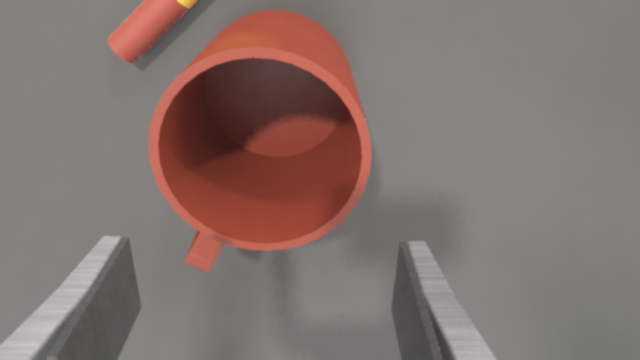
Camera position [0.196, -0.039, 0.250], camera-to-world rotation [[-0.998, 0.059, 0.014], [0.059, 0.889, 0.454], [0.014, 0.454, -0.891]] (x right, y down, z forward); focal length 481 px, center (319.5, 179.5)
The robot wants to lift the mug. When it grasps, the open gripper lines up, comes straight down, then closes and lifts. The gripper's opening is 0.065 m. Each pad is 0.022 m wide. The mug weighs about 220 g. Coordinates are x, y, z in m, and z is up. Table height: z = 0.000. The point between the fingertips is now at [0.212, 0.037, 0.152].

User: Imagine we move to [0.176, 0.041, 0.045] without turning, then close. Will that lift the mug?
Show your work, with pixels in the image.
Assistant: Open fingertips: [294, 127] and [437, 131]
Their height above the table: 0.045 m
Way in: clear.
The fingers overlap it by 0.044 m from their tips.
Width at the pads: 0.005 m
Once gripped, the pads press on it about 10° from head-on.
Weight: about 220 g
Center of mass: [265, 124], 0.041 m horizontally from the middle of where it's gripped
The pads can hold that.
Answer: Yes
